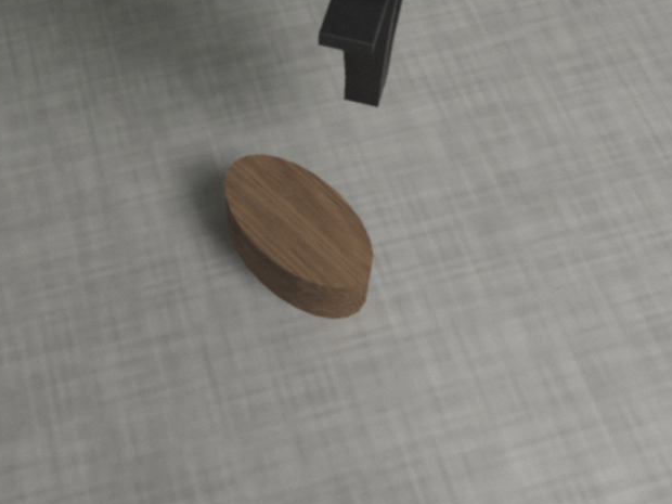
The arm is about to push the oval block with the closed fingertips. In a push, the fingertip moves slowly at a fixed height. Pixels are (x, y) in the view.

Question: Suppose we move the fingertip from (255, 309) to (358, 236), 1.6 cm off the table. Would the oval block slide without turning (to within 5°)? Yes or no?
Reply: No
